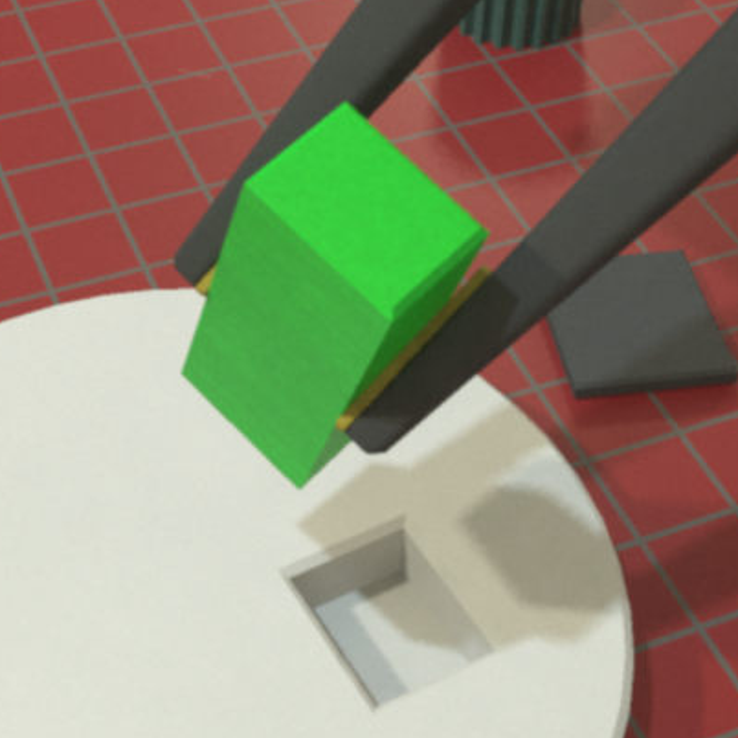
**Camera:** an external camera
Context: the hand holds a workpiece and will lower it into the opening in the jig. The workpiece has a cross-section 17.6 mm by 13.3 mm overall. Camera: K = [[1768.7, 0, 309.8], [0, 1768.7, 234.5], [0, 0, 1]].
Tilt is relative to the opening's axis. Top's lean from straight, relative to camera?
19° toward the camera.
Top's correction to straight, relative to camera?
19° away from the camera.
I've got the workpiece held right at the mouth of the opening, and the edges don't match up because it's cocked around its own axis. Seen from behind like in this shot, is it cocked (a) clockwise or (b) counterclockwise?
b
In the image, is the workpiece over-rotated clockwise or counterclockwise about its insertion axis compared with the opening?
counterclockwise
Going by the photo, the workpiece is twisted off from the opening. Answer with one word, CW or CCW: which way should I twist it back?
CW
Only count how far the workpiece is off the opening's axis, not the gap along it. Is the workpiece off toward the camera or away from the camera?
away from the camera
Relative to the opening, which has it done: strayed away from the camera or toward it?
away
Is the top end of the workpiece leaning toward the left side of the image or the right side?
Right side
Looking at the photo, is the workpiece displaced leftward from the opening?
Yes
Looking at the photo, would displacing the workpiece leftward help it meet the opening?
No
